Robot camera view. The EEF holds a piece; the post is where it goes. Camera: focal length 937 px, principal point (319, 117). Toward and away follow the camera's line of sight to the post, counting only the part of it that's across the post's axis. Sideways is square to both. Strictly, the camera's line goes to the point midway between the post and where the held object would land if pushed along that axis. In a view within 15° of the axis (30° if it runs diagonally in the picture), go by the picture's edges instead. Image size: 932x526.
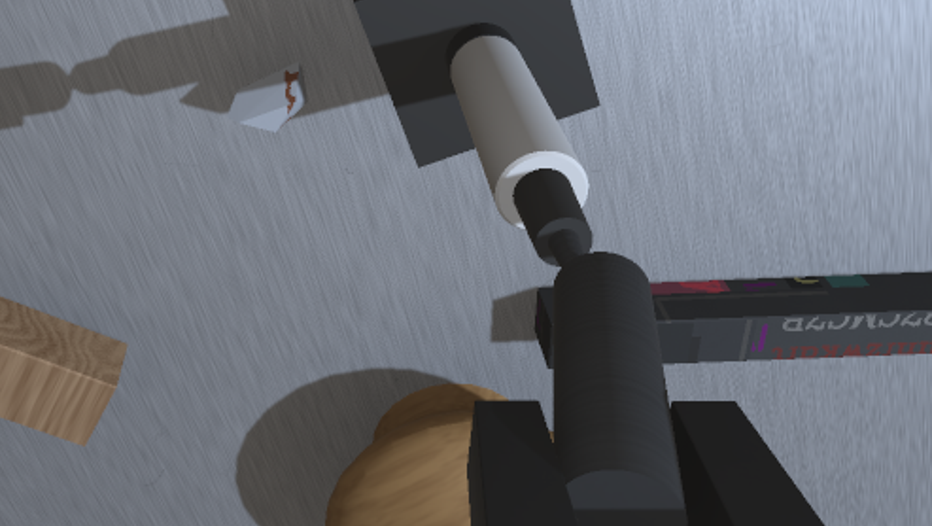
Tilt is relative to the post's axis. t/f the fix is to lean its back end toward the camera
false
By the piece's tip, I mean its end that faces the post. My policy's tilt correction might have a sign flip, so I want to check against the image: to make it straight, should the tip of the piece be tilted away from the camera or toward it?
The tip should be tilted toward the camera.
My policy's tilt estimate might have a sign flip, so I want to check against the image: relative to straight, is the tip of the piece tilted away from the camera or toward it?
The tip is tilted away from the camera.
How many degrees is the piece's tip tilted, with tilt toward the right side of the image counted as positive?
11.7°
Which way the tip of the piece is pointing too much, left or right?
It points too much to the right.
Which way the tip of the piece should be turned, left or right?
It should be turned to the left.
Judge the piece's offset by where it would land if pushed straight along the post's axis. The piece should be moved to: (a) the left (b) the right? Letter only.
a
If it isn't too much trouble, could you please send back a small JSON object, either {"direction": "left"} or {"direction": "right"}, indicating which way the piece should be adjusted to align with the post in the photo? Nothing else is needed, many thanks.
{"direction": "left"}
